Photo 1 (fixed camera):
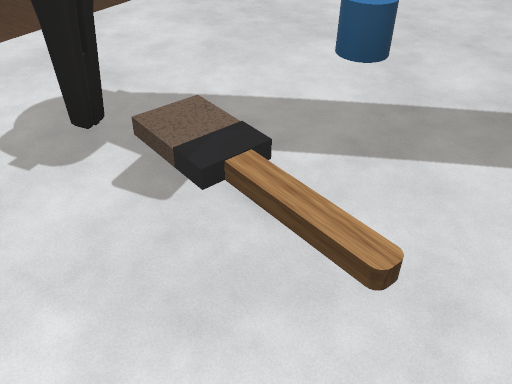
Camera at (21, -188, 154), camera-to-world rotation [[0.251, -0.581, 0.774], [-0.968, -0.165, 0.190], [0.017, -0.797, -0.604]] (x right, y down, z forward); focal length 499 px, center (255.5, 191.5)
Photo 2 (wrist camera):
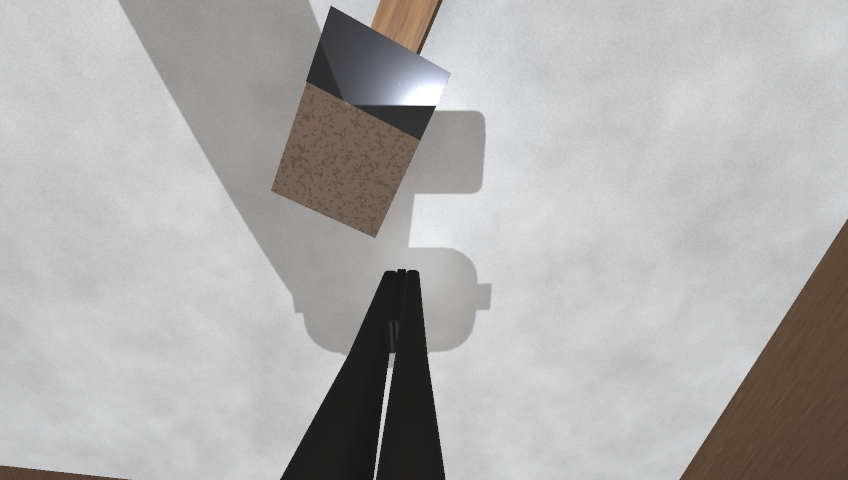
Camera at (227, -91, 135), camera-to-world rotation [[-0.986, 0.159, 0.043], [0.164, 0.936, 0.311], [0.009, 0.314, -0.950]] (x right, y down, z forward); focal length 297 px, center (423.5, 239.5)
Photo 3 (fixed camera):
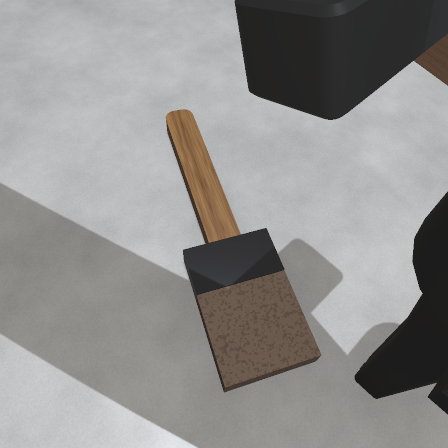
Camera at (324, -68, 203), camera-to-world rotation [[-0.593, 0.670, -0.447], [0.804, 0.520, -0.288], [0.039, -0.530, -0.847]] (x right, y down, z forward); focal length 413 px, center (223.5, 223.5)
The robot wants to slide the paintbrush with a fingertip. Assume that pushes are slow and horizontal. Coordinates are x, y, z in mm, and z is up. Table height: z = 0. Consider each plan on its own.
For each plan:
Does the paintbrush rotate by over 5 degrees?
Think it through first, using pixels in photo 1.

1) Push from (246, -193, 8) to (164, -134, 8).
Center of mass: (236, 162)
Path: (368, 164) to (212, 248)
Looking along the push, its line passes 47 mm left of the center of mass.
Pushing on the left turns it clockwise.
Answer: Yes

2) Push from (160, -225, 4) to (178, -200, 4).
Center of mass: (236, 162)
Path: (434, 307) to (372, 262)
The line of the push goes through the center of mass.
That leaves almost no lever to turn it.
Answer: No
